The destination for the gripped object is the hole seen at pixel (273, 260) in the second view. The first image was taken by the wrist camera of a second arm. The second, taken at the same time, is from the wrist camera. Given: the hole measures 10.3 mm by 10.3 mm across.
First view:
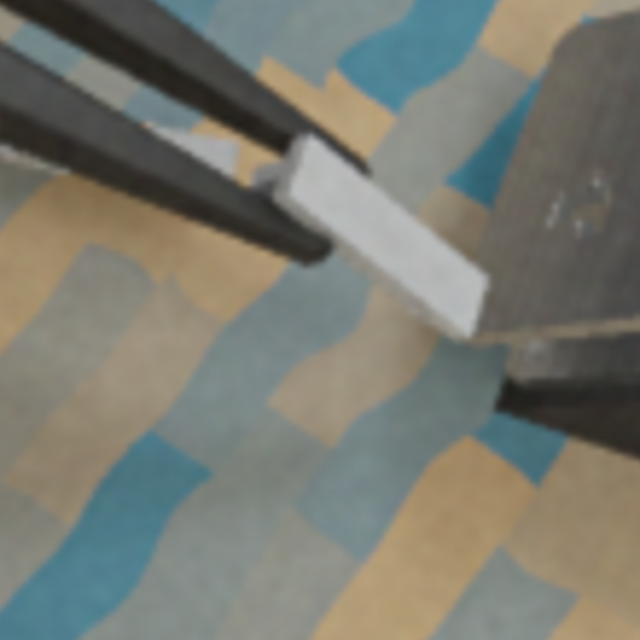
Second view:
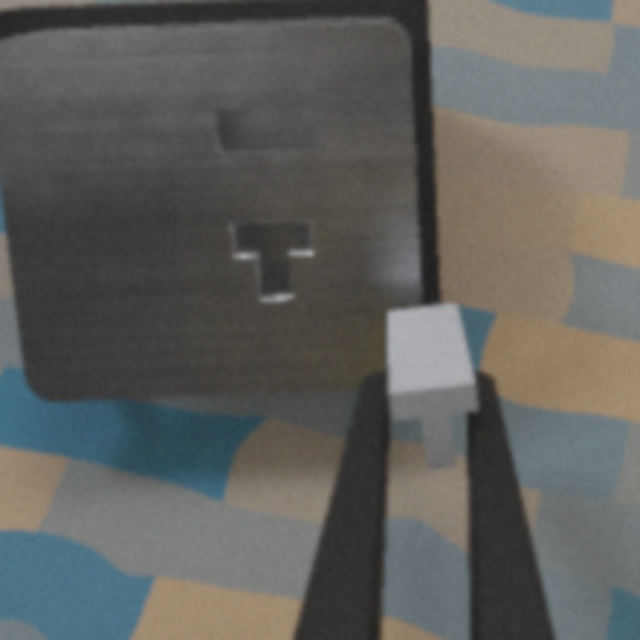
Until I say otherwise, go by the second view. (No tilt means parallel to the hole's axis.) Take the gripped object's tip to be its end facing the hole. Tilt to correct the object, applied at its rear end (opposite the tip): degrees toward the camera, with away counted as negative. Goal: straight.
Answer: -2°

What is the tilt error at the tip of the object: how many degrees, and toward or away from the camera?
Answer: 2° away from the camera

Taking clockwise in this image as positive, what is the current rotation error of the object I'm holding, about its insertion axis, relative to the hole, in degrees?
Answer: -4°

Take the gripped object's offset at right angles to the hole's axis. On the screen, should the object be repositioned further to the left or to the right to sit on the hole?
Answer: It should be repositioned further to the left.

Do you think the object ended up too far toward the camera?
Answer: No
